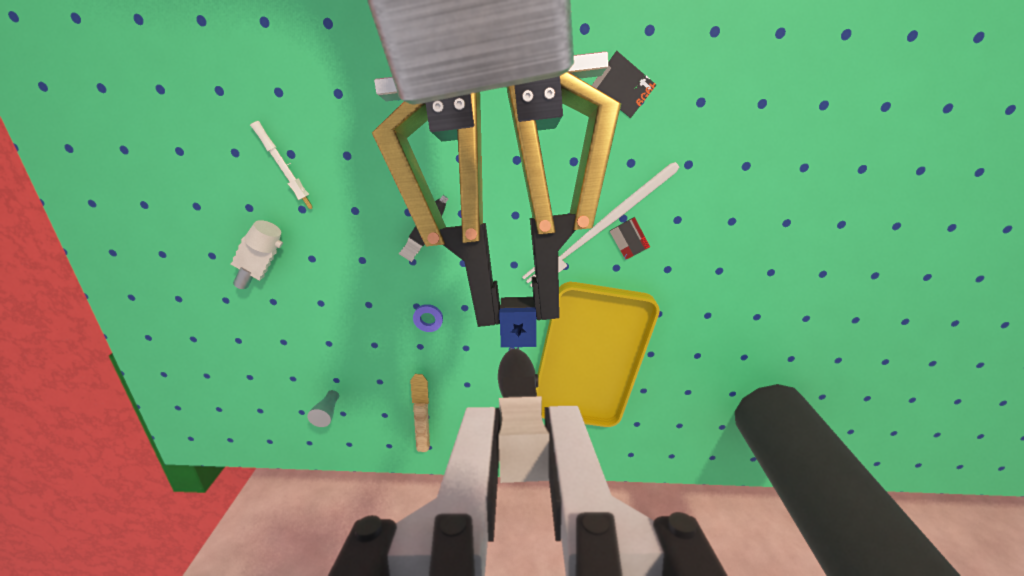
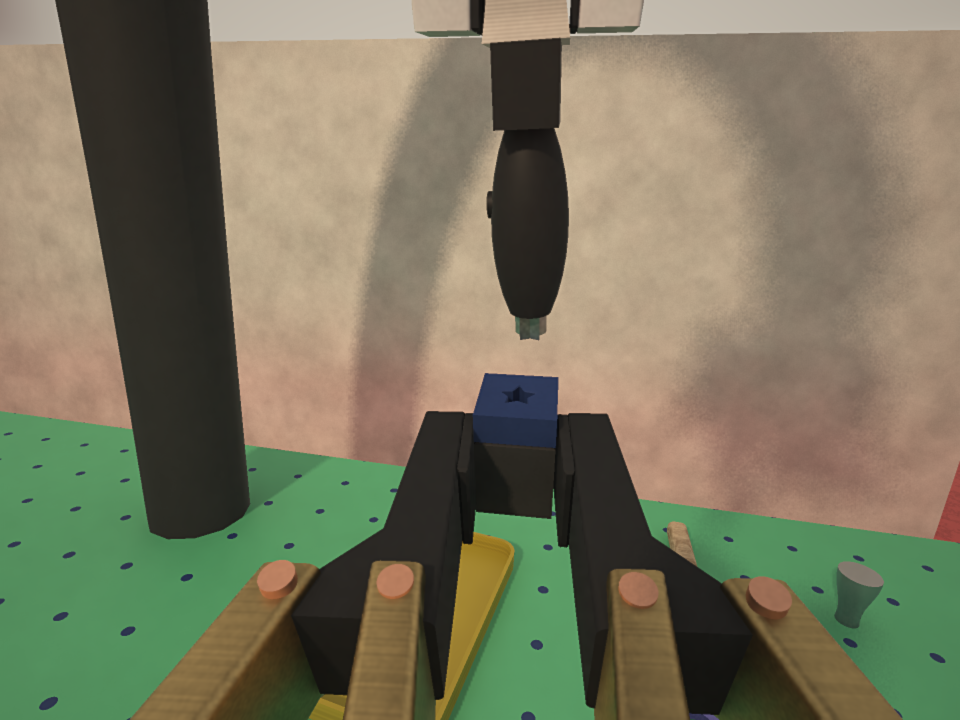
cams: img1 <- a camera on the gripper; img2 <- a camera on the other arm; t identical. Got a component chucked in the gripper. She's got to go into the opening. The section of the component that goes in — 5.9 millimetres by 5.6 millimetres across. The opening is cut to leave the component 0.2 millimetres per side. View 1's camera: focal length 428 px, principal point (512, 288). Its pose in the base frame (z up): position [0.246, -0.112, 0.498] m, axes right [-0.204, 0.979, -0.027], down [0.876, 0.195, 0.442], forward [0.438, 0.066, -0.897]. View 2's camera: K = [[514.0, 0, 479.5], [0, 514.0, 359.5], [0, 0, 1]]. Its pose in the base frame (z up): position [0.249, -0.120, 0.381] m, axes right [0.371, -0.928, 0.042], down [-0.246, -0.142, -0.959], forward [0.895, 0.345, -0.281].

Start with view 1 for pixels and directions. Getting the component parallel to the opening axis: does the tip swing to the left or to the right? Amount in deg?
2° right
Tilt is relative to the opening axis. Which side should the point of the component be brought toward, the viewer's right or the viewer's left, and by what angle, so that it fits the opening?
The viewer's right, 2°
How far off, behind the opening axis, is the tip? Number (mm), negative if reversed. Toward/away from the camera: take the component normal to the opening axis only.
6.0
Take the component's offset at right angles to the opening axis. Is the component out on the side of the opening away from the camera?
Yes
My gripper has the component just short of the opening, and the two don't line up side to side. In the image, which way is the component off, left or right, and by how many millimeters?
Left, 1.8 mm
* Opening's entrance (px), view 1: (518, 329)
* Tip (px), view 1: (514, 352)
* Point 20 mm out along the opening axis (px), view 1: (519, 348)
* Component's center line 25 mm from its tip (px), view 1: (517, 382)
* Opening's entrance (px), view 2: (518, 394)
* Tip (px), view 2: (530, 334)
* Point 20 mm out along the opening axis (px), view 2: (519, 295)
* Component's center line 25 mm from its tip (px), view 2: (529, 199)
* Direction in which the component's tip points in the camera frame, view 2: [0.05, 0.89, 0.46]
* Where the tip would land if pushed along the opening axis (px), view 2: (529, 379)
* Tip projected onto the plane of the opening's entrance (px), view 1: (514, 343)
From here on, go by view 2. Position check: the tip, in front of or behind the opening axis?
Behind
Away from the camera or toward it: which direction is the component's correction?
Toward the camera.
